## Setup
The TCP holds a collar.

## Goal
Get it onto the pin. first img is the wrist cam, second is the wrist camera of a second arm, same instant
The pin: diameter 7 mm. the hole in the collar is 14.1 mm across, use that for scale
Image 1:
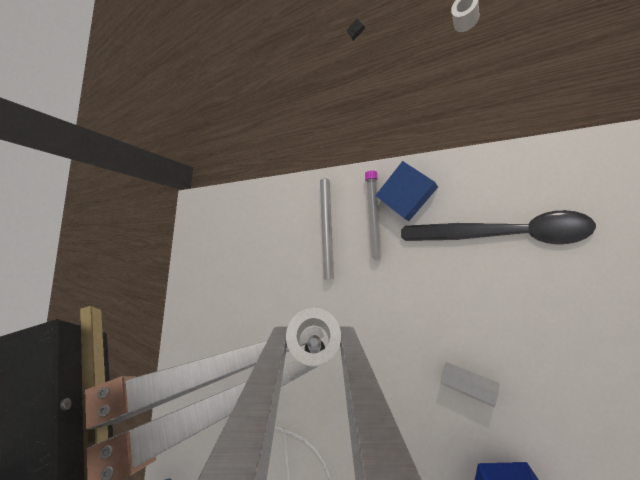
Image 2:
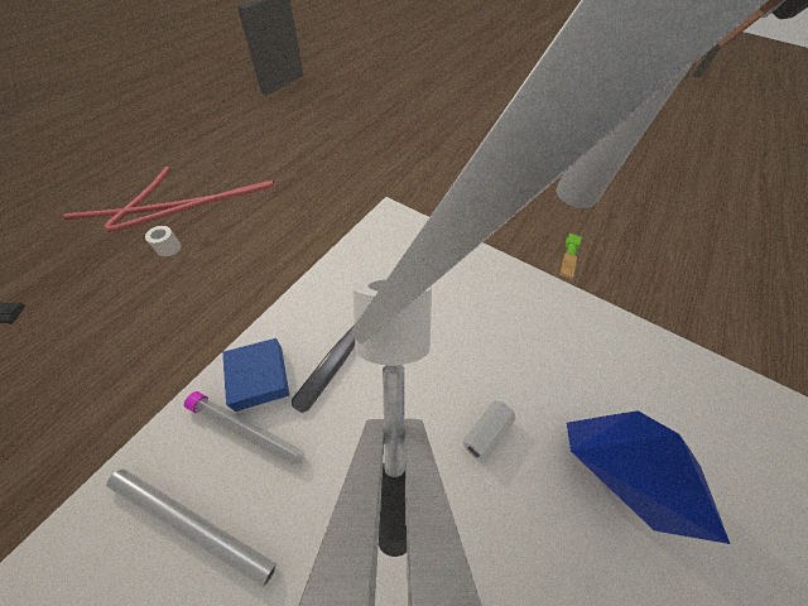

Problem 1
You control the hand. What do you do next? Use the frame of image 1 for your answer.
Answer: It's lined up and straight, so slide it straight on.
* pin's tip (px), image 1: x=314, y=342
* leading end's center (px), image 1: x=313, y=340
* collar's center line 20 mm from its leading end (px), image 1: x=313, y=335
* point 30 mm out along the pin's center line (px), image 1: x=313, y=334
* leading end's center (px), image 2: x=393, y=347
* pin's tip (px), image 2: x=393, y=364
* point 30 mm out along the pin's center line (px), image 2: x=392, y=271
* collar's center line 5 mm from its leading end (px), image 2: x=392, y=333
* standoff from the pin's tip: 6 mm
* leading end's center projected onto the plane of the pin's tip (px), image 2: x=393, y=364
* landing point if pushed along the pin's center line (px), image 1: x=314, y=341
